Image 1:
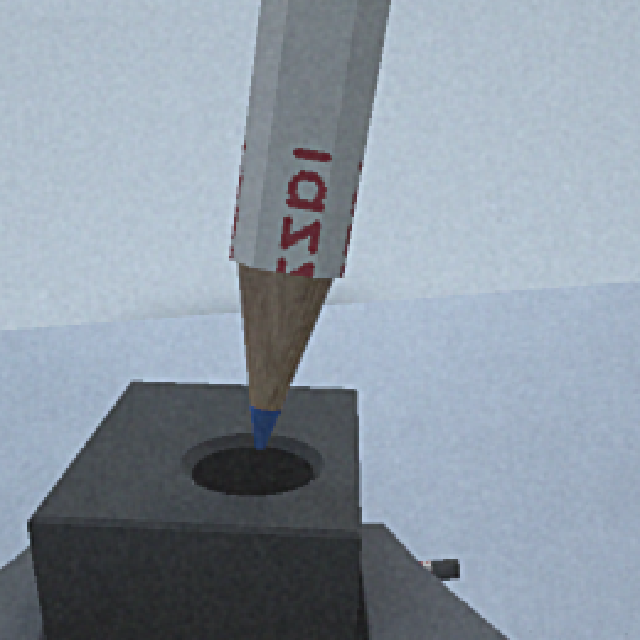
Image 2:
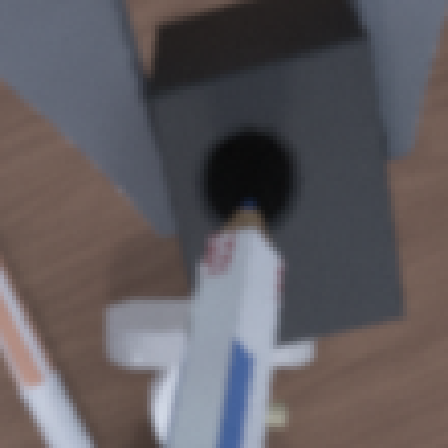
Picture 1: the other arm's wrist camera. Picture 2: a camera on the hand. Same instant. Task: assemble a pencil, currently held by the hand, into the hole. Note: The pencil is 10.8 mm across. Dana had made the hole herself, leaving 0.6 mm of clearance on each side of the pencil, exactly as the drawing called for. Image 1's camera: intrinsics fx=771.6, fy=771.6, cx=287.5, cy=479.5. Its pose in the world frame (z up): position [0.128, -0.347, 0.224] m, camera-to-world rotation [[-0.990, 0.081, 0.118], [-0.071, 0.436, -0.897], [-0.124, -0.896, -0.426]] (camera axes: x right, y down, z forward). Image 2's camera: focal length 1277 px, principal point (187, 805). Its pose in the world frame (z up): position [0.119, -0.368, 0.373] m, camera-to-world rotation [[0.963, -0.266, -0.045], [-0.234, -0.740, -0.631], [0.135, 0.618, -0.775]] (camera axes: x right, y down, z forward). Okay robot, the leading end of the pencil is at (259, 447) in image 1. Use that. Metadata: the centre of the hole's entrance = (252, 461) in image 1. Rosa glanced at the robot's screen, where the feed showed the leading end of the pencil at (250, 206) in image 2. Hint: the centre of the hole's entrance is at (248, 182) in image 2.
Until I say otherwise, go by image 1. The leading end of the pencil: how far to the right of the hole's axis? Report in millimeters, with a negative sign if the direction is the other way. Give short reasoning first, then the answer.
Leading end at (259, 447), hole at (252, 461)
Gap along the axis ≈ 0.2 mm
Pushed straight in, it lands at (259, 450)
Its miss has a component of 7.1 px to the right
Scale that way ≈ 9.99 px/mm
Offset = 7.1 / 9.99 = 0.7 mm
So: 0.7

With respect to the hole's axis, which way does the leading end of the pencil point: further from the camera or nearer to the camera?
nearer

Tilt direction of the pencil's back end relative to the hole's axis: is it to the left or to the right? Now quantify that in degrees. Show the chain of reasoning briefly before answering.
Leading end at (259, 447)
30 mm back along its center line: (307, 128)
If it were straight, that would be at (258, 122)
The difference has a component of 50.4 px to the right
At about 11.61 px/mm, that's 50.4 / 11.61 = 4.3 mm
Its back end leans asin(4.3 / 30) = 8° that way, so its leading end points to the left
So: 8° right

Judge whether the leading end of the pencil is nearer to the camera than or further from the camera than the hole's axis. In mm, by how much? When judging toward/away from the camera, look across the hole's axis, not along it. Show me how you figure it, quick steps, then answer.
Image 1: leading end at (259, 447), hole at (252, 461)
Image 2: leading end at (250, 206), hole at (248, 182)
Let g be the gap along the axis, d the offset away from image 1's camera, and s the offset to the right in image 1
s ≈ 0.7 mm
In image 1 it looks 1.4 mm out along the axis: 0.9 g + 0.43 d = 1.4
In image 2 it looks 2.8 mm out along the axis: 0.24 g + 0.96 d + 0.18 s = 2.8
Solving: g = 0.3 mm, d = 2.7 mm
So: 2.7 mm further
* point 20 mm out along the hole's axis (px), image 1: (250, 254)
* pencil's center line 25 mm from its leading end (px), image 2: (235, 298)
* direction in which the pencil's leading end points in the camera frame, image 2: [0.10, -0.74, 0.66]
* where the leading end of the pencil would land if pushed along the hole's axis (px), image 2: (249, 205)

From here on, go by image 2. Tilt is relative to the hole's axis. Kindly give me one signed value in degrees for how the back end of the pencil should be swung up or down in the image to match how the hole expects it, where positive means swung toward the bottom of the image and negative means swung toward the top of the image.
-9°

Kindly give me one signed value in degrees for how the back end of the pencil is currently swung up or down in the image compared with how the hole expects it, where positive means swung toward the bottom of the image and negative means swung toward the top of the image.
+9°
